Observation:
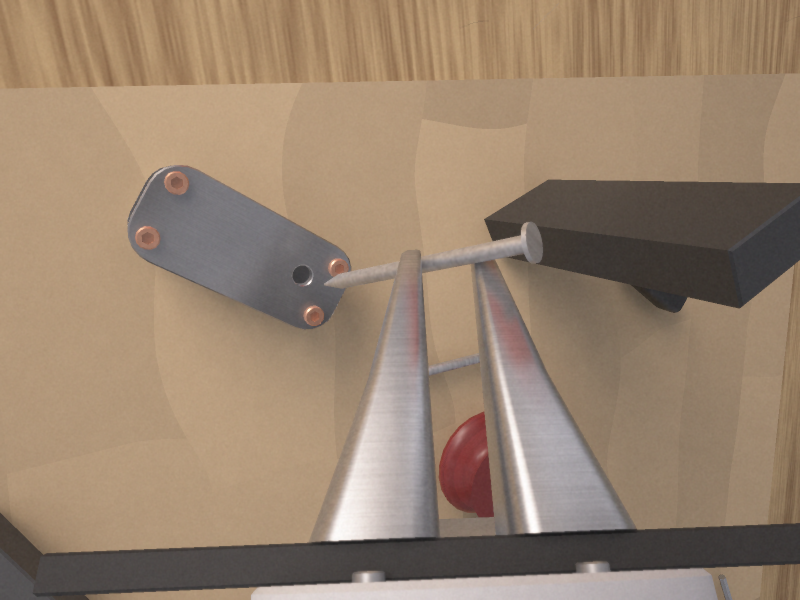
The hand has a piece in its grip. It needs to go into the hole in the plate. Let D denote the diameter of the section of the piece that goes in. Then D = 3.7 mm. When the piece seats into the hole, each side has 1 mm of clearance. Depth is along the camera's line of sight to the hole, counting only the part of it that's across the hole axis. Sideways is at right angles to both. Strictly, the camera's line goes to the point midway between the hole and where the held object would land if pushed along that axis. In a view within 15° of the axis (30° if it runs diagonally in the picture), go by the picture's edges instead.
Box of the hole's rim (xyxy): [292, 265, 312, 285]
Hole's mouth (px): [302, 275]
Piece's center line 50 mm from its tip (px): [507, 247]
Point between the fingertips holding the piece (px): [445, 254]
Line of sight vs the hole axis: 18°
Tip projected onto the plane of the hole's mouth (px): [303, 272]
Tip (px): [324, 284]

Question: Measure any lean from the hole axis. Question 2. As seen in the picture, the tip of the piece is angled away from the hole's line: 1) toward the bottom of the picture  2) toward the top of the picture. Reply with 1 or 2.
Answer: 1

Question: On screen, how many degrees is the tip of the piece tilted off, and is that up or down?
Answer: 29°, down

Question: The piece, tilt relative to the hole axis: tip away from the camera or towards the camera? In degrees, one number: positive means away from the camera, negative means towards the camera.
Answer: -19
